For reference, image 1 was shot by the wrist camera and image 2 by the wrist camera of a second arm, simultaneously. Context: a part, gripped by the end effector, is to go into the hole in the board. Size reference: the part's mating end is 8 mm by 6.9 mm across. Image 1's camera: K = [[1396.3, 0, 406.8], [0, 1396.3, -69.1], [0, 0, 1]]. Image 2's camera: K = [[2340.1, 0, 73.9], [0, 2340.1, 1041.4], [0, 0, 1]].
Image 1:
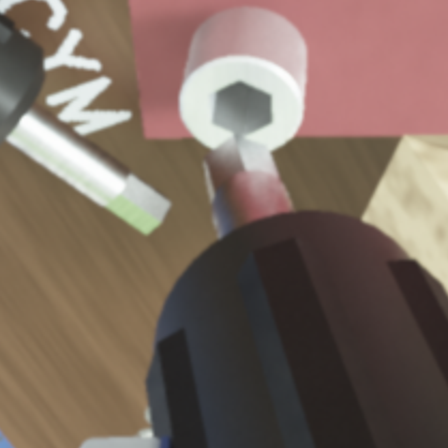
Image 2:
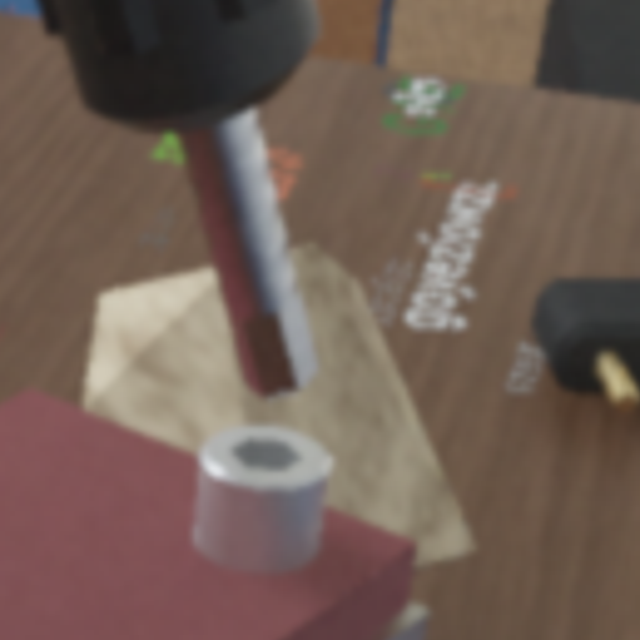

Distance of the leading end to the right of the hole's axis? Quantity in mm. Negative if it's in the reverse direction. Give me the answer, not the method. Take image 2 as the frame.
0.9

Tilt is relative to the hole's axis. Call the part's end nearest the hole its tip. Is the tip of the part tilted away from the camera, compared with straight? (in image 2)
Yes

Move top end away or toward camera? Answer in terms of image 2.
away

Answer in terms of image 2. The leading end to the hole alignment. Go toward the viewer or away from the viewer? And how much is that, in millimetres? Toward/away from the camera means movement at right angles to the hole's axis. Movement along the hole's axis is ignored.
toward, 1.6 mm

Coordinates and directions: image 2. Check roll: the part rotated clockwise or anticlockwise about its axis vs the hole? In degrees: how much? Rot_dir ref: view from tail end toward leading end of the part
anticlockwise, 2.5°

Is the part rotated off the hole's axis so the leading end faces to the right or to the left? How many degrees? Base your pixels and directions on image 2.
right, 19.1°
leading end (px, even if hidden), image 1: (236, 165)
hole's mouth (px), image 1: (241, 109)
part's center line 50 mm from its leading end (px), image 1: (328, 437)
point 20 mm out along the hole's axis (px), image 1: (224, 229)
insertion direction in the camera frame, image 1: [-0.02, -0.50, 0.87]
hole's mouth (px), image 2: (266, 454)
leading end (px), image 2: (282, 382)
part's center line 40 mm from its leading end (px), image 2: (187, 15)
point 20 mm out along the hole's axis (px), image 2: (286, 276)
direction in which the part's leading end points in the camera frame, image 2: [0.29, 0.68, 0.67]
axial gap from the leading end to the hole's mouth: 7.7 mm
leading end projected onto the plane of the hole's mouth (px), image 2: (275, 448)
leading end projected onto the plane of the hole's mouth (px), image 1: (242, 122)
